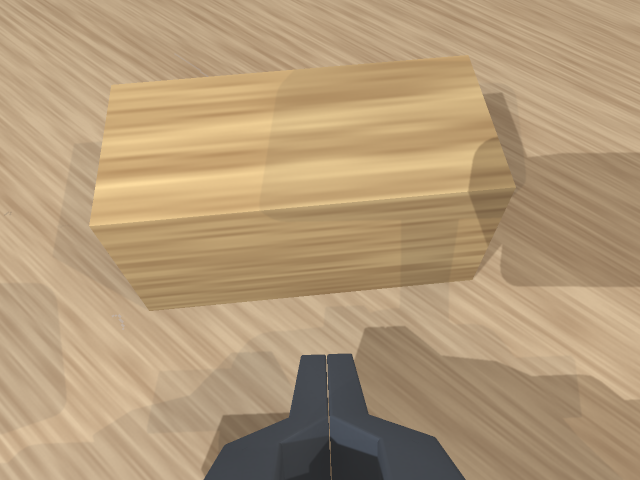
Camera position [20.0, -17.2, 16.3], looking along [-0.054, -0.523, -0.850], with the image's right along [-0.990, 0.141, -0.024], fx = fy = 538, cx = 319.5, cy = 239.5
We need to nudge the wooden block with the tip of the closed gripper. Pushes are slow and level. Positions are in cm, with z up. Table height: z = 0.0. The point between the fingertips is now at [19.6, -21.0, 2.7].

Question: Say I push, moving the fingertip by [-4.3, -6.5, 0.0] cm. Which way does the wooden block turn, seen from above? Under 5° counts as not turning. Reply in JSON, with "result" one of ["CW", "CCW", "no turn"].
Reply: {"result": "CCW"}

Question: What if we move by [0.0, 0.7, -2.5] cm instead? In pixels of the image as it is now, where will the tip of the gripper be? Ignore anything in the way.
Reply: [332, 438]

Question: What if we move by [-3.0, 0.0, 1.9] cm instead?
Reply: [459, 347]

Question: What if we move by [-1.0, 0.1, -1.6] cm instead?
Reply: [365, 405]
